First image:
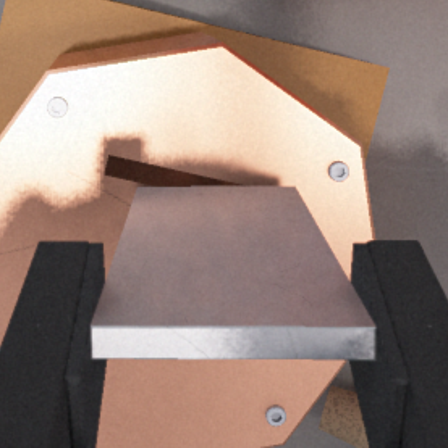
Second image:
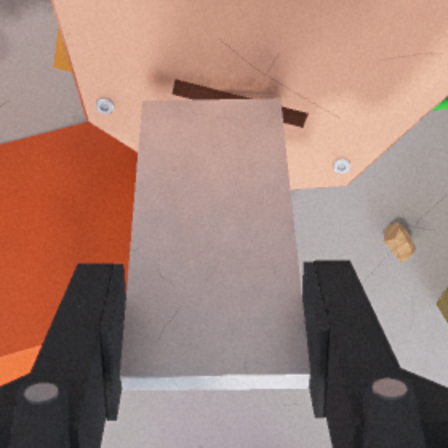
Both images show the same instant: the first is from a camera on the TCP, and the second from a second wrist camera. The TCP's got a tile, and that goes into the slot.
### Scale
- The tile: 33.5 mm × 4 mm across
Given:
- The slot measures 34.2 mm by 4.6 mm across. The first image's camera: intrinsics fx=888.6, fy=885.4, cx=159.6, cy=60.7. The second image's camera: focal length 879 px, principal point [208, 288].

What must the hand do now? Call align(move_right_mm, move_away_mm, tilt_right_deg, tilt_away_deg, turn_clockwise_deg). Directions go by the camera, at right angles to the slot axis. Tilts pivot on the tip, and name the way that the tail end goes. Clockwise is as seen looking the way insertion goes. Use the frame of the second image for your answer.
align(6.9, 1.2, -6, -1, 14)
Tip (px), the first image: [216, 195]
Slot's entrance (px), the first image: [182, 182]
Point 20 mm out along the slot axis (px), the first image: [191, 204]
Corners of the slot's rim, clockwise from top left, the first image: [108, 154], [260, 189], [255, 209], [103, 175]
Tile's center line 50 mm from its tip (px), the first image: [223, 260]
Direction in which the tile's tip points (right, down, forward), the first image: [0.04, -0.05, 1.00]
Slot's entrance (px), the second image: [240, 103]
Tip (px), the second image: [211, 106]
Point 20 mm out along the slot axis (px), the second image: [234, 151]
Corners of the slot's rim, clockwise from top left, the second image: [175, 78], [308, 113], [303, 128], [171, 94]
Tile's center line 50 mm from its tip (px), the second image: [213, 247]
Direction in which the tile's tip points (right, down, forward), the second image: [-0.01, -0.72, 0.69]
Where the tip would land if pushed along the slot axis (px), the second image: [213, 95]
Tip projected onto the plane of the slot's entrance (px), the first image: [213, 190]
